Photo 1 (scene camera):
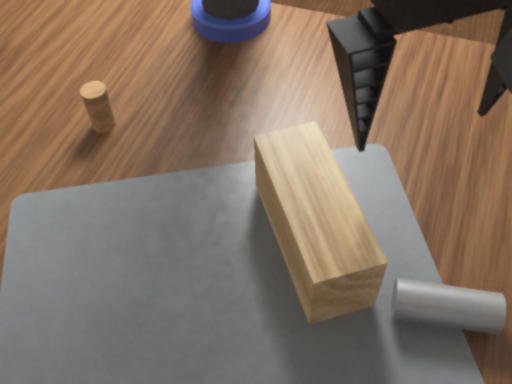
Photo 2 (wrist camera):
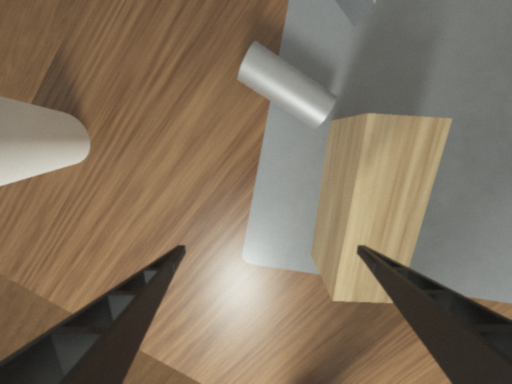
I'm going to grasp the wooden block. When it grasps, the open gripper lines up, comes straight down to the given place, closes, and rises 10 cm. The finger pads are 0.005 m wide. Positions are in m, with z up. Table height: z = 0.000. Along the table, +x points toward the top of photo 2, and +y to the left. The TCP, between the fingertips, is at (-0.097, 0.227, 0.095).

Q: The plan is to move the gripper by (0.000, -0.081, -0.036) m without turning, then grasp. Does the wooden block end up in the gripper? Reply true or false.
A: true

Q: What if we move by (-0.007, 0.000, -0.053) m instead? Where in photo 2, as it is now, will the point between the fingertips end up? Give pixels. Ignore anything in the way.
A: (265, 221)

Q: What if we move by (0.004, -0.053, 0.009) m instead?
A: (379, 251)
